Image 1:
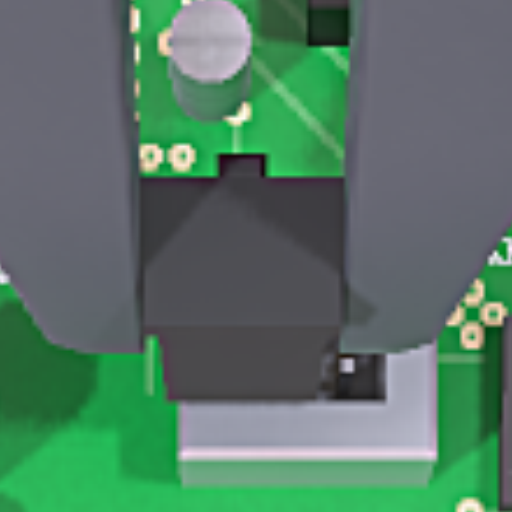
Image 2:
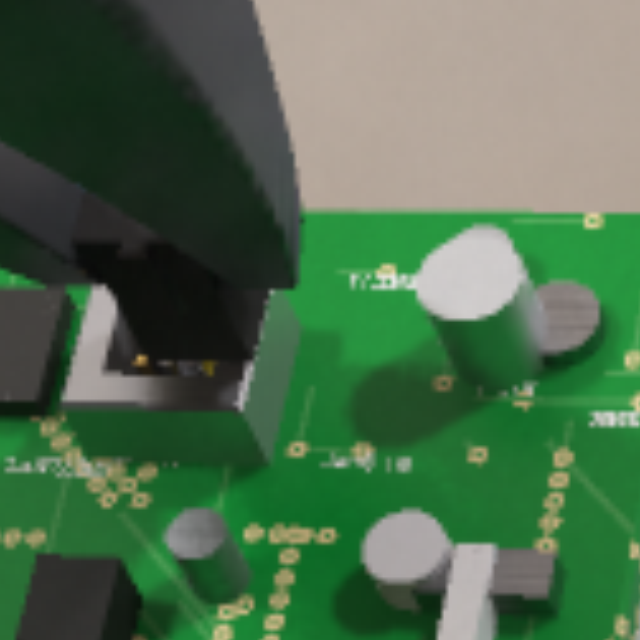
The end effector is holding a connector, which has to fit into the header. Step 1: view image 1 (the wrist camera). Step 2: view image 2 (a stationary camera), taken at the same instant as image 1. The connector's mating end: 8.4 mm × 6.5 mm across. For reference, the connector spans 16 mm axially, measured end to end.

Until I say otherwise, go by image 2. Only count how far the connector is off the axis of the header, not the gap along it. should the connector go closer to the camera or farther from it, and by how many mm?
farther from the camera, 1.7 mm
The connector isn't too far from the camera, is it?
No, it isn't.
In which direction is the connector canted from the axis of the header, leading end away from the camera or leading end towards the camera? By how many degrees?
0.0°
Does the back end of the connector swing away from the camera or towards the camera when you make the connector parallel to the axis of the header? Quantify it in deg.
0.0°
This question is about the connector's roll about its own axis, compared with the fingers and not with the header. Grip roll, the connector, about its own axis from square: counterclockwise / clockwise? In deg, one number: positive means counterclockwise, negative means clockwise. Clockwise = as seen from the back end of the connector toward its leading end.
0.0
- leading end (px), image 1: (242, 342)
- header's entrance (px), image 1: (308, 339)
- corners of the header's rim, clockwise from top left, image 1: (229, 276), (387, 276), (386, 403), (229, 402)
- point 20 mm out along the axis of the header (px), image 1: (319, 218)
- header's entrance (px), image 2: (165, 338)
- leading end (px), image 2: (209, 328)
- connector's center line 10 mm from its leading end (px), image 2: (168, 249)
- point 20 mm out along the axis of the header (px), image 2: (80, 179)
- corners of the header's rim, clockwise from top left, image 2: (120, 300), (229, 302), (211, 376), (101, 374)
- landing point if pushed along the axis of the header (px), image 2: (212, 334)
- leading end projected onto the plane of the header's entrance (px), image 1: (242, 347)
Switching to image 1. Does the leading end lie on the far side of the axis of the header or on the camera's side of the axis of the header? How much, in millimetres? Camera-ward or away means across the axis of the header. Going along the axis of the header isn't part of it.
0.6 mm to the camera's side
